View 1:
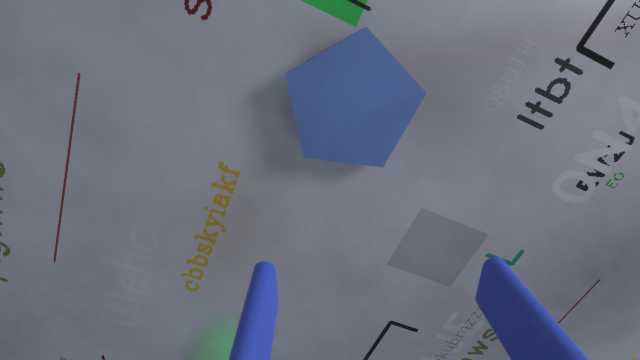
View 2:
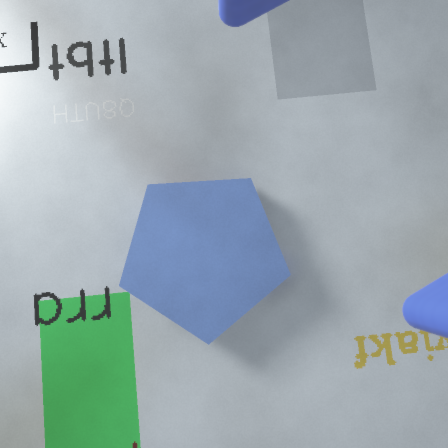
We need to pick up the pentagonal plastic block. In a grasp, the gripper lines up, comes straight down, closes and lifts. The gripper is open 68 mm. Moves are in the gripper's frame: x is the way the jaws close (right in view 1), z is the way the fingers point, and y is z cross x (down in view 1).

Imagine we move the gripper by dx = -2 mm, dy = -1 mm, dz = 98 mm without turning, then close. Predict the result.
A finger catches its edge, and pushes it aside.
